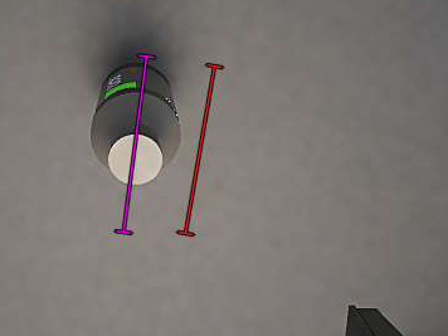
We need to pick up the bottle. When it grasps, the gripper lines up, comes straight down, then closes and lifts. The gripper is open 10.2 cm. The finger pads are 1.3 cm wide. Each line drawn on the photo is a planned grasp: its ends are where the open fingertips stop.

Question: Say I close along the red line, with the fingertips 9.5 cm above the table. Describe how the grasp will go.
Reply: The fingers miss it, and close on air.
